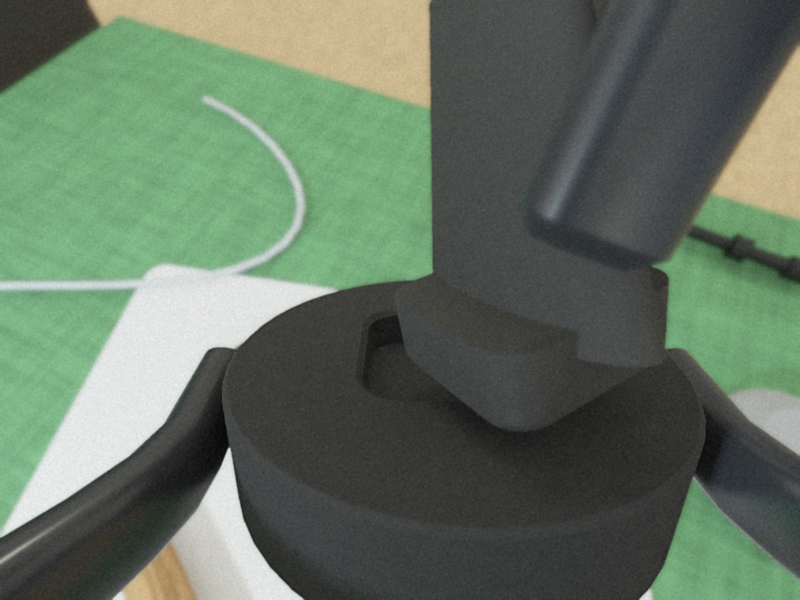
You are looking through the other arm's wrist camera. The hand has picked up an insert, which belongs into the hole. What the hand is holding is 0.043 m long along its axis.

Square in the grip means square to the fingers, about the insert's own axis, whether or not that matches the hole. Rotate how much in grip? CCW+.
-25.9°
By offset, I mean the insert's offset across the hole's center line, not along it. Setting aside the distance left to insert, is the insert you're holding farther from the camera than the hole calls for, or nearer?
Nearer
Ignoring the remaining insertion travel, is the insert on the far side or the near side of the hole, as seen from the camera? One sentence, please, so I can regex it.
It is on the near side.
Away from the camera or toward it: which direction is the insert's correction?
Away from the camera.
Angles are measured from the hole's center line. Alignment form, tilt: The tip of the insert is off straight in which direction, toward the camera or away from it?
The tip is off straight by 4.2° away from the camera.
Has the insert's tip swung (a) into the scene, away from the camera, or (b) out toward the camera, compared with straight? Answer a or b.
a
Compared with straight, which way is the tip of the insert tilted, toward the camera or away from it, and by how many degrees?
Away from the camera, 4.2°
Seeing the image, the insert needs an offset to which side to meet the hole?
The left
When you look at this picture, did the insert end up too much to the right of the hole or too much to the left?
right
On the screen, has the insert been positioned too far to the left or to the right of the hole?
It has been positioned too far to the right.
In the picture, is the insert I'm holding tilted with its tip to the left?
No
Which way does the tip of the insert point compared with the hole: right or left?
Right
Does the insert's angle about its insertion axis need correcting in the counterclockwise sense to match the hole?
No.
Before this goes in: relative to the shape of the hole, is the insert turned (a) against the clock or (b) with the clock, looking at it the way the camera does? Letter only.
a
